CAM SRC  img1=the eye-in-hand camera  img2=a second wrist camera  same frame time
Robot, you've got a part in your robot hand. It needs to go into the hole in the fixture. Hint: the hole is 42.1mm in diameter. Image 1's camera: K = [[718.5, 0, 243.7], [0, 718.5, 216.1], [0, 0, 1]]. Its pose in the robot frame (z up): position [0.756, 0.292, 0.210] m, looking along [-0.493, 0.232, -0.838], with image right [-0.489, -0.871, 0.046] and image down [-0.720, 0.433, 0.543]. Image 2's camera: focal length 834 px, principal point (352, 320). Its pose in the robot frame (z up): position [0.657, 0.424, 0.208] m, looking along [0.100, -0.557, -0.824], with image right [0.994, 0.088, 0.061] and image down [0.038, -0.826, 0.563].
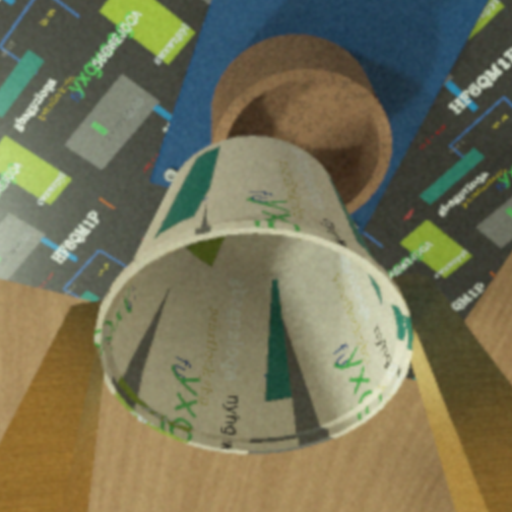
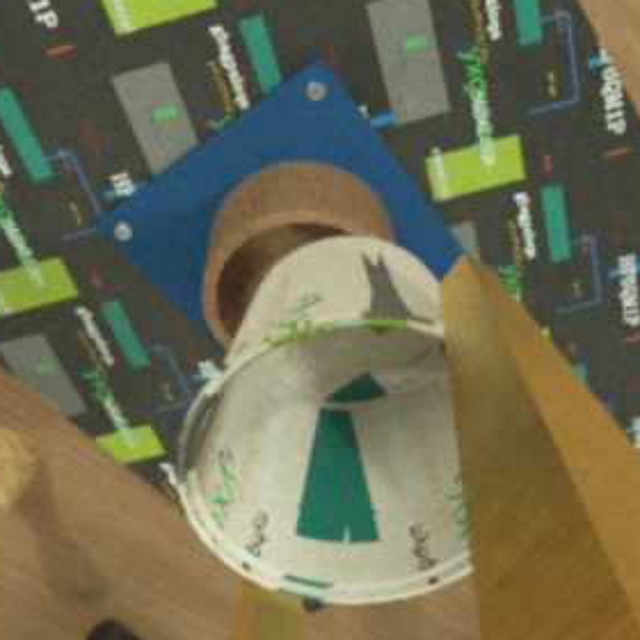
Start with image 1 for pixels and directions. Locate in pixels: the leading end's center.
(252, 210)
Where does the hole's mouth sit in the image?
(302, 154)
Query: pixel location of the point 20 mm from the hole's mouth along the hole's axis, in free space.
(311, 193)
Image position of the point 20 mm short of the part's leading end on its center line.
(252, 264)
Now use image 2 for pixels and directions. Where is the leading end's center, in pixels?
(348, 325)
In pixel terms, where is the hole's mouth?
(304, 300)
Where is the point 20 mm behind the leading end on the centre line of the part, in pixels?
(354, 381)
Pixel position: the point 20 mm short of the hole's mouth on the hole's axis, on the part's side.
(305, 350)
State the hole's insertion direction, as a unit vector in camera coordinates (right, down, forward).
[-0.06, -0.56, 0.82]
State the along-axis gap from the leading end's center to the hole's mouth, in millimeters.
28.4 mm
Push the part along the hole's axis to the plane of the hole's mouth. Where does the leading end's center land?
(341, 255)
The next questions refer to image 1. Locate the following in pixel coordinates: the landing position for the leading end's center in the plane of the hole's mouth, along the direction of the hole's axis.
(246, 153)
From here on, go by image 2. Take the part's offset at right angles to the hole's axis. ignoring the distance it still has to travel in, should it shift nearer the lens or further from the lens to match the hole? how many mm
further from the lens, 11.8 mm
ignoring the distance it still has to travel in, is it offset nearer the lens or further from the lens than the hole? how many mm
nearer the lens, 11.8 mm
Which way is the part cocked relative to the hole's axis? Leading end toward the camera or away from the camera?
Away
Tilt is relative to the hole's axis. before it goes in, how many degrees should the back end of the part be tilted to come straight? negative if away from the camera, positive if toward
-4°
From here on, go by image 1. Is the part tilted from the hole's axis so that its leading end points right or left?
Right
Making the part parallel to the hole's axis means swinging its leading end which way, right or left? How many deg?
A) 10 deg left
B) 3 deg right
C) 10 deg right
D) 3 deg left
D
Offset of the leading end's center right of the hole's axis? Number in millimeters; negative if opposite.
-14.7
